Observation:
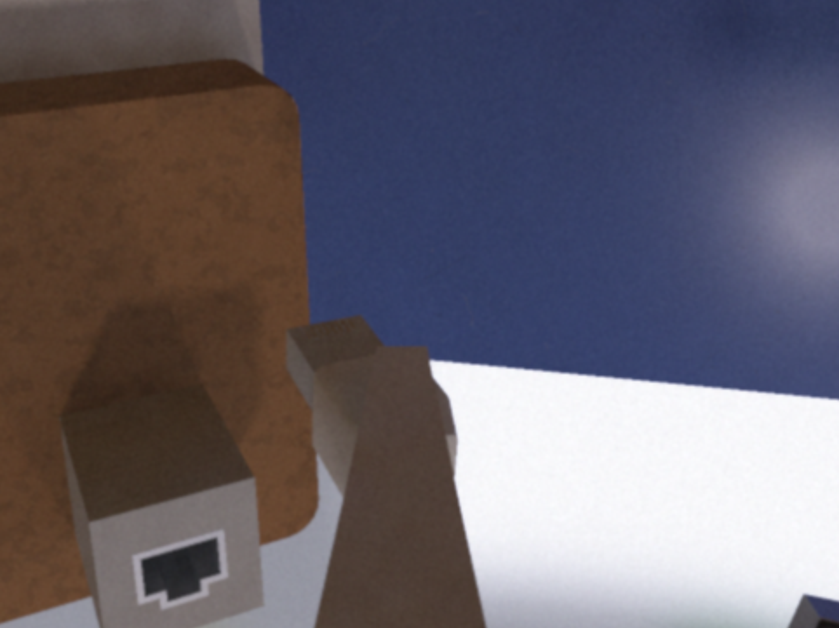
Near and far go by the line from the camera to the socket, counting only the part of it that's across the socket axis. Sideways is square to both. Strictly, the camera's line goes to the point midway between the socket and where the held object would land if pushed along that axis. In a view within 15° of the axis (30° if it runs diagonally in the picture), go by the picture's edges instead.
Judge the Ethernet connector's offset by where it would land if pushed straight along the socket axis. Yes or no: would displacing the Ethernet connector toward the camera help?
No
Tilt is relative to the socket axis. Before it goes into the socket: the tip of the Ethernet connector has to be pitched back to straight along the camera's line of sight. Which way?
Away from the lens
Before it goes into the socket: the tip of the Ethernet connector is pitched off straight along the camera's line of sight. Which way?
Toward the lens
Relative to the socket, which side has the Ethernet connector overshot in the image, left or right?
Right
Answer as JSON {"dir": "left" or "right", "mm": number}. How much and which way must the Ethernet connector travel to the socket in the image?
{"dir": "left", "mm": 34}
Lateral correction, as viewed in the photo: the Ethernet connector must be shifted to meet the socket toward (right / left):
Left
